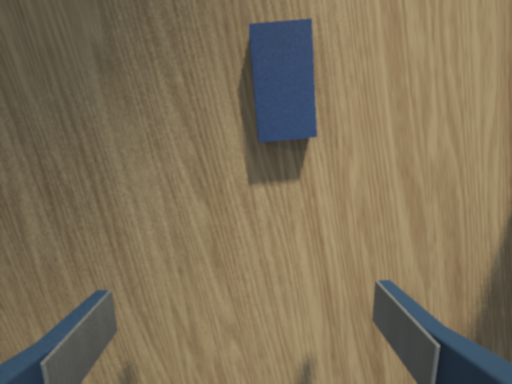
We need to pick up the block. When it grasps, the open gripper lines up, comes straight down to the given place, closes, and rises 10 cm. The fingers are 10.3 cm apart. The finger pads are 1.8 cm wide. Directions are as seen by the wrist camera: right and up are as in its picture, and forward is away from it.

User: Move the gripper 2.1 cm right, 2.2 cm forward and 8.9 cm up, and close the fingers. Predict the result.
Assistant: It's held firmly, and lifts cleanly.

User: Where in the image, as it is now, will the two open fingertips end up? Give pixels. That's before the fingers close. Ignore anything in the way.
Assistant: (184, 104) and (394, 101)
